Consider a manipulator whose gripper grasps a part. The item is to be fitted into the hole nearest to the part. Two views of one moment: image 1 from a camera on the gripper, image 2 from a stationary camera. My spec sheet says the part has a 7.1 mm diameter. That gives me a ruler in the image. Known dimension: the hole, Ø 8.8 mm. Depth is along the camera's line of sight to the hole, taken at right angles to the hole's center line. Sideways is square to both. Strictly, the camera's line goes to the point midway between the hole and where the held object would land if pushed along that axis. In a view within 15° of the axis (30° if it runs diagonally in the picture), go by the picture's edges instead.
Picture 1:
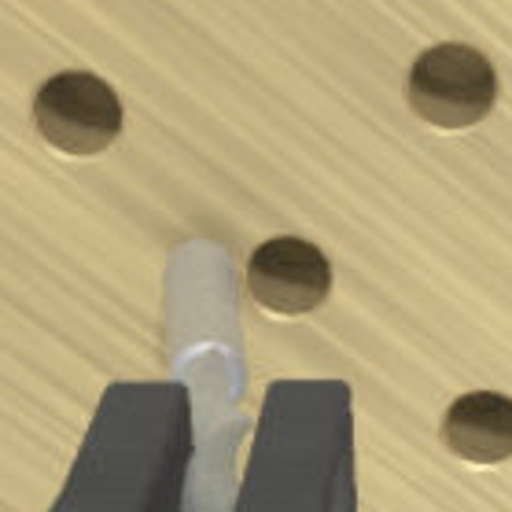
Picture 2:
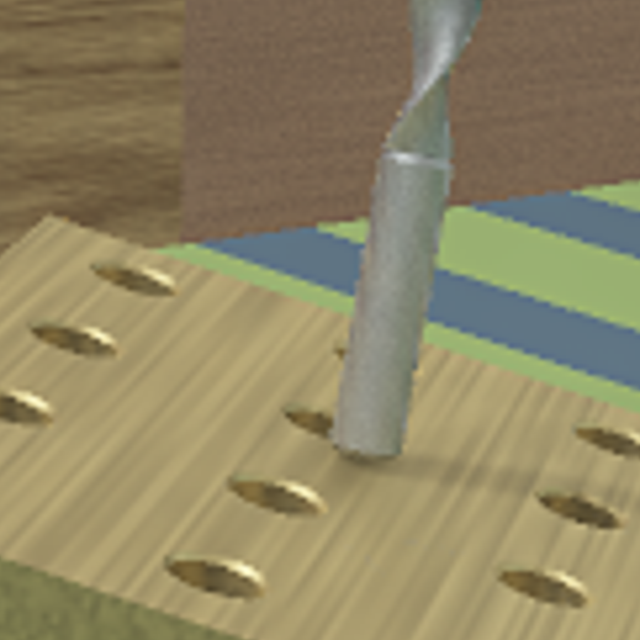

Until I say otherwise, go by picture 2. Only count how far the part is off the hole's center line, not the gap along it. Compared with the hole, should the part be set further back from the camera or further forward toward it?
Further back

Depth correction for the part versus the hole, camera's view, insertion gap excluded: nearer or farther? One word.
farther

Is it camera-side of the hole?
Yes.

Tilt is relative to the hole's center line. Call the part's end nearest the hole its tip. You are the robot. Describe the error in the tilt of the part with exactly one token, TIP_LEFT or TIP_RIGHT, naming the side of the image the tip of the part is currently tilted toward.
TIP_RIGHT

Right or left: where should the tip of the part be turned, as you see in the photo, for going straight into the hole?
left

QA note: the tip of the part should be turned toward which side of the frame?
Left

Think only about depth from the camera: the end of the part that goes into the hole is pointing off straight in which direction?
Toward the camera

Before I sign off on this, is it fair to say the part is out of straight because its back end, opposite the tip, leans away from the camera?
Yes

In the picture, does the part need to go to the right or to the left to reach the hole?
It needs to go to the left.

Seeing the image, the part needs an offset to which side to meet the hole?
The left
